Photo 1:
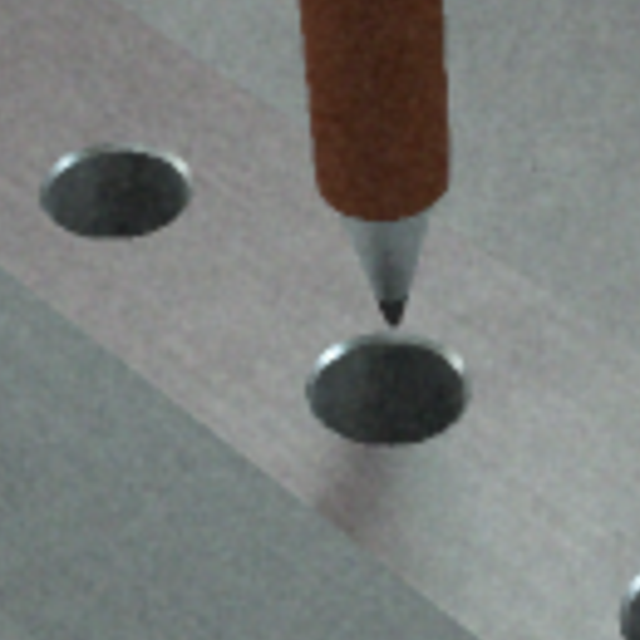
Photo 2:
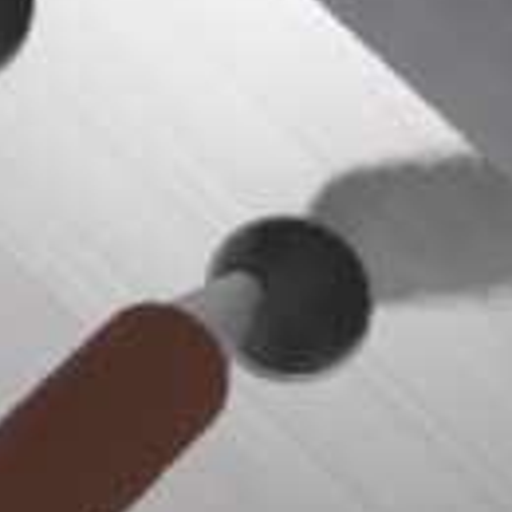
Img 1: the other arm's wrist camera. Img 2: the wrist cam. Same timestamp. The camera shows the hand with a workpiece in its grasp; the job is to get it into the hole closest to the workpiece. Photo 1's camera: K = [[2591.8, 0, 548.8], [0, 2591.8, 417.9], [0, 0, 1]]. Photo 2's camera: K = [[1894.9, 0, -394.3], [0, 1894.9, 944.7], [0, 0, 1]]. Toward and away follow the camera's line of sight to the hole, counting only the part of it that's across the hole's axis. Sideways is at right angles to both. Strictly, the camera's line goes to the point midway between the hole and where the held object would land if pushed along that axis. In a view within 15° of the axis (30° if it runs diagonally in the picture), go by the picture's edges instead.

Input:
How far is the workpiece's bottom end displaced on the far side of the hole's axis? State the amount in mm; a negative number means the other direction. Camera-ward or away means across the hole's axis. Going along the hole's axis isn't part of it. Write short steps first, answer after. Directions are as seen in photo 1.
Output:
Photo 1: leading end at (393,323), hole at (389,388)
Photo 2: leading end at (266,267), hole at (286,301)
Let g be the gap along the axis, d the offset away from photo 1's camera, and s the offset to the right in photo 1
s ≈ 0.4 mm
In photo 1 it looks 4.2 mm out along the axis: 0.73 g + 0.69 d = 4.2
In photo 2 it looks -0.5 mm out along the axis: 0.55 g - 0.54 d - 0.64 s = -0.5
Solving: g = 2.7 mm, d = 3.2 mm
Answer: +3.2
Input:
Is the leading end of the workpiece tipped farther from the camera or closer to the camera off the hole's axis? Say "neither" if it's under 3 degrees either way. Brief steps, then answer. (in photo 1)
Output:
If it were straight, the workpiece would be seen about 48° from end-on
It's seen about 46° from end-on
Its tail end leans 48 - 46 = 2° closer to the camera, so its leading end points farther from the camera
Answer: neither
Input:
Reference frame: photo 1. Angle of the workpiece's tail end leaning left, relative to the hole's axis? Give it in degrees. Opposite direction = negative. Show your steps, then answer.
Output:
Leading end at (393,323)
20 mm back along its center line: (376,83)
If it were straight, that would be at (389,73)
The difference has a component of 12.7 px left
At about 16.86 px/mm, that's 12.7 / 16.86 = 0.8 mm
Its tail end leans asin(0.8 / 20) = 2° that way, so its leading end points right
Answer: +2
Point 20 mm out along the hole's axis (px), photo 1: (384,143)
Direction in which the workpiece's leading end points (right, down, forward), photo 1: [0.01, 0.69, 0.73]
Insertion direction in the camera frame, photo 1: [-0.03, 0.72, 0.69]
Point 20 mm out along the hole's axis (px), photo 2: (130,454)
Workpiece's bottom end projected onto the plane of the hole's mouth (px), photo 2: (286,249)
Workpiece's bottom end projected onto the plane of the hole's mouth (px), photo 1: (394,353)
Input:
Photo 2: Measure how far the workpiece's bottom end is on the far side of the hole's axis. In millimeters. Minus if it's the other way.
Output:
-2.4
